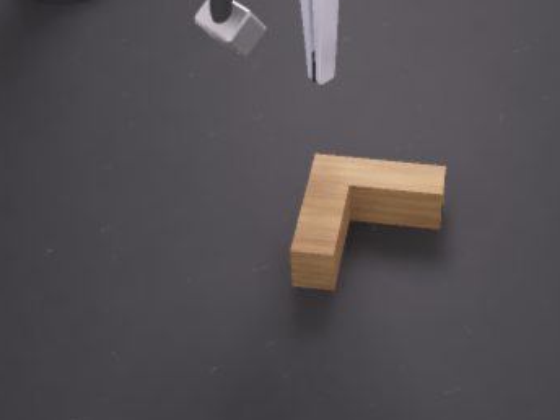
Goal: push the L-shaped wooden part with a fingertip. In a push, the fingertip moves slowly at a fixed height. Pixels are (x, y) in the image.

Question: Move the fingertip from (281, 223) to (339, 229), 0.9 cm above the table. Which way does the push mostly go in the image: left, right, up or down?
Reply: right

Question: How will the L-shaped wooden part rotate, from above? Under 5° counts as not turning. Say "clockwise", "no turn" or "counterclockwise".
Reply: counterclockwise
